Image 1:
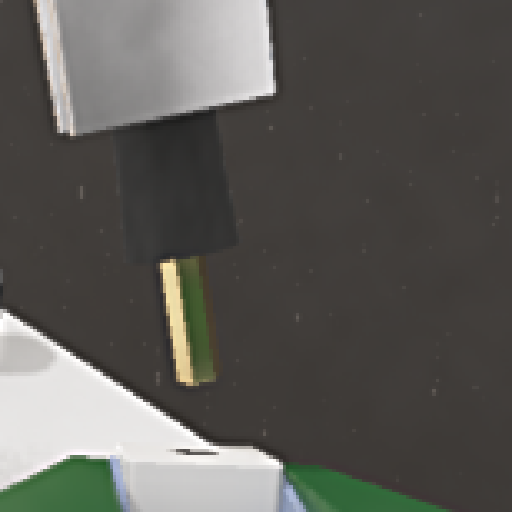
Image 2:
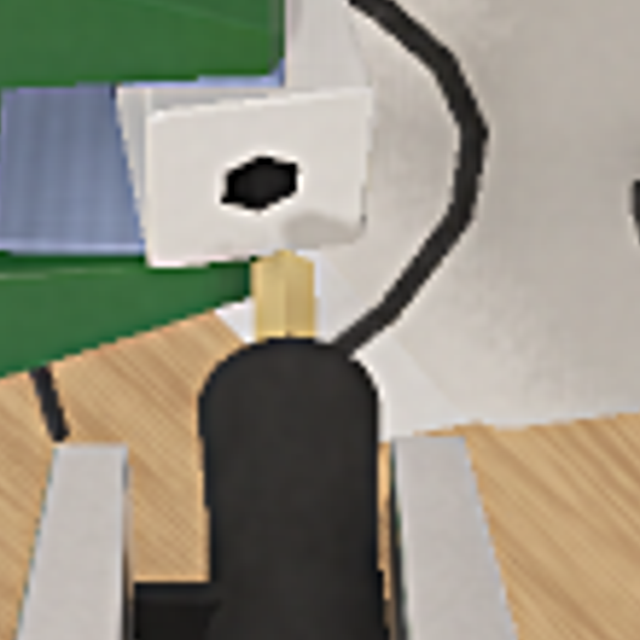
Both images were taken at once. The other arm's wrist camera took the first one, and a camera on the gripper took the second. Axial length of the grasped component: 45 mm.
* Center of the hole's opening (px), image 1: (195, 452)
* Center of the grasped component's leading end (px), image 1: (200, 378)
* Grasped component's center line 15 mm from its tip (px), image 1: (181, 246)
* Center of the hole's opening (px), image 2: (260, 184)
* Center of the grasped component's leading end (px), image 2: (282, 275)
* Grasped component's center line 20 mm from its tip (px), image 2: (290, 469)
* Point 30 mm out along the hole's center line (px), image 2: (346, 530)
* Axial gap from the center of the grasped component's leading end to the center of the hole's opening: 8.5 mm
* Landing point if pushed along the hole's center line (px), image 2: (260, 184)
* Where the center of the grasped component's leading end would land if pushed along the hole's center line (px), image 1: (195, 452)

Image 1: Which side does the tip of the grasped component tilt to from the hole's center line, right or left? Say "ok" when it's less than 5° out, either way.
Right

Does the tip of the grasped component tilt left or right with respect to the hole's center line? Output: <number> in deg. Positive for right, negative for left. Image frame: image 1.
12

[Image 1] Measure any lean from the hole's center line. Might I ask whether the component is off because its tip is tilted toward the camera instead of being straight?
No

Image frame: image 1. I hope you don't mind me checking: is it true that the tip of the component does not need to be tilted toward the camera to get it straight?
No

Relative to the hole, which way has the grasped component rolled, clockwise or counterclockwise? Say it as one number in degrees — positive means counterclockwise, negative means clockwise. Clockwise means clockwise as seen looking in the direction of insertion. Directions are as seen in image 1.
1

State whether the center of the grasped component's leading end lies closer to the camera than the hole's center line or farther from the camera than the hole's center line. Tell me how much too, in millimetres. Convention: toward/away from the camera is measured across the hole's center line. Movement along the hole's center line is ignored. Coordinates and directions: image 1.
0.0 mm
